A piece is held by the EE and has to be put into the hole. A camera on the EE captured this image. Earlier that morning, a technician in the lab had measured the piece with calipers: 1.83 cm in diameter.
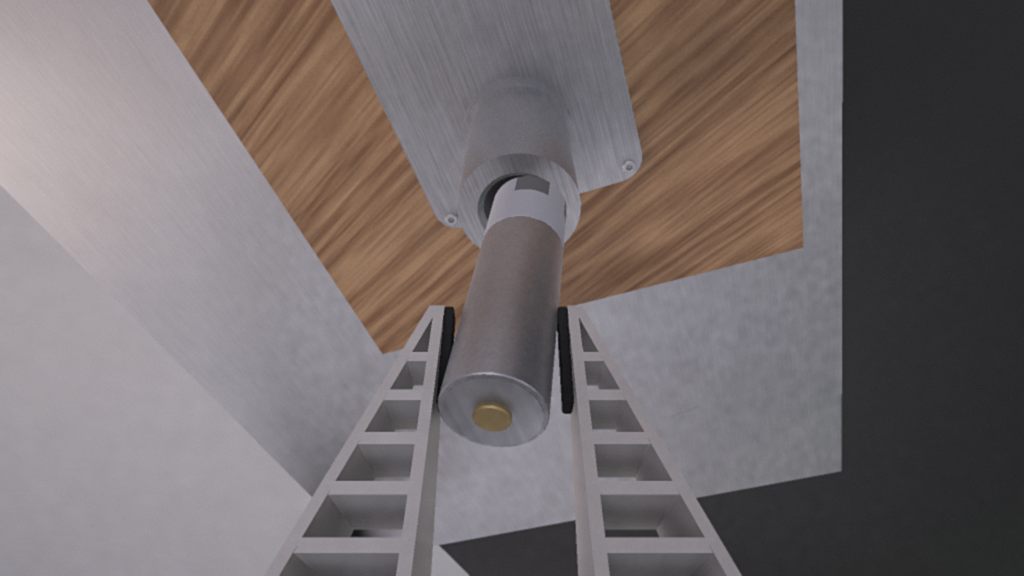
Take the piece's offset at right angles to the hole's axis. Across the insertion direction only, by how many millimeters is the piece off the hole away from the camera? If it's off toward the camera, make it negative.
-8 mm
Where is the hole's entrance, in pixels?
(519, 210)
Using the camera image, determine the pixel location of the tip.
(529, 208)
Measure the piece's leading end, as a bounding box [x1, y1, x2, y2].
[493, 175, 566, 239]
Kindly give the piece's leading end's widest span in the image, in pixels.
73
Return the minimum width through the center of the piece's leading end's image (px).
63
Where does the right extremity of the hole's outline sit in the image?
(554, 209)
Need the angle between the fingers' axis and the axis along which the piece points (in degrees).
15
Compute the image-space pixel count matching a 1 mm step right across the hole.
3.6
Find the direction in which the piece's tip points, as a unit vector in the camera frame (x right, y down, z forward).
[0.12, -0.62, 0.78]
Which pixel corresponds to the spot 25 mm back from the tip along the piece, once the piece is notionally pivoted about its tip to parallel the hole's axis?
(532, 268)
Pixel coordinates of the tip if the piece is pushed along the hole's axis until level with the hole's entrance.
(528, 183)
